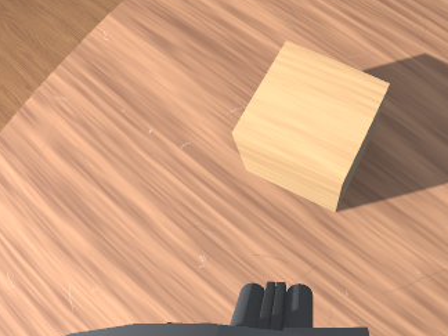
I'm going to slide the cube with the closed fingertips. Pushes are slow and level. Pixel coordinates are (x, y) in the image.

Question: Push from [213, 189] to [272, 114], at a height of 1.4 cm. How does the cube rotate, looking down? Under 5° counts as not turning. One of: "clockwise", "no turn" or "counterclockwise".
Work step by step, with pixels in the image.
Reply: In the image, it goes mostly up.
The center of mass is at [312, 130]. Projected to the push's height, it's at [312, 138].
The push's line passes left of the center of mass.
Pushing up, left of the center of mass, turns it clockwise.
Answer: clockwise
